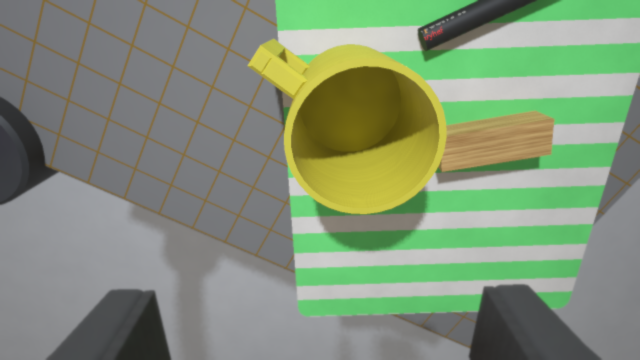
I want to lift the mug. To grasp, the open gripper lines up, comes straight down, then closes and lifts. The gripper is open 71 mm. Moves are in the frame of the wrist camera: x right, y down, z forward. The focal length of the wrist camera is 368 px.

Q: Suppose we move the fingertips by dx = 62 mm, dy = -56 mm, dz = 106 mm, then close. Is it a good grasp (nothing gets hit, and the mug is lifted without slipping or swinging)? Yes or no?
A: Yes

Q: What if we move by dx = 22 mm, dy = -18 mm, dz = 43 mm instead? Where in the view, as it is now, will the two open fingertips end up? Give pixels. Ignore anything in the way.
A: (280, 224) and (486, 222)
